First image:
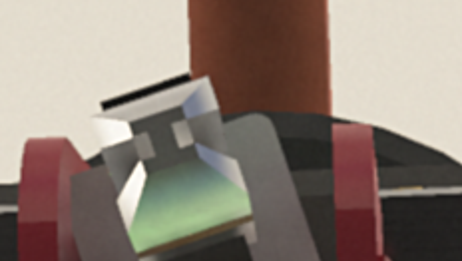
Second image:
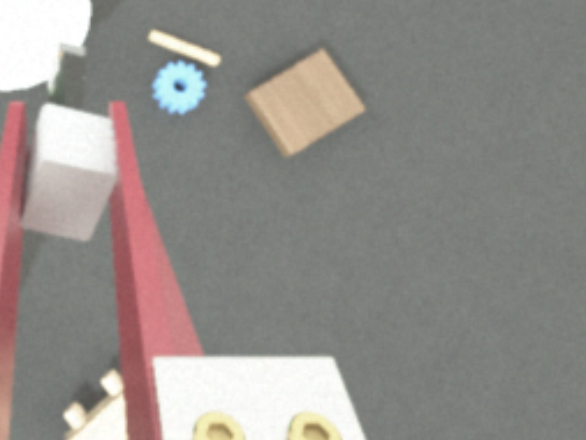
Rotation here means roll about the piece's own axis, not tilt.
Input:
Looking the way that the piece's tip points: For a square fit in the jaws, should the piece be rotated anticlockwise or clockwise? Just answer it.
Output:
anticlockwise
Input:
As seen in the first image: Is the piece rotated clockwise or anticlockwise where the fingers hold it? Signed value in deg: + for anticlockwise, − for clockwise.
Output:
+17
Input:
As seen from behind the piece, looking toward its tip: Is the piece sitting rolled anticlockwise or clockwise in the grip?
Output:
clockwise
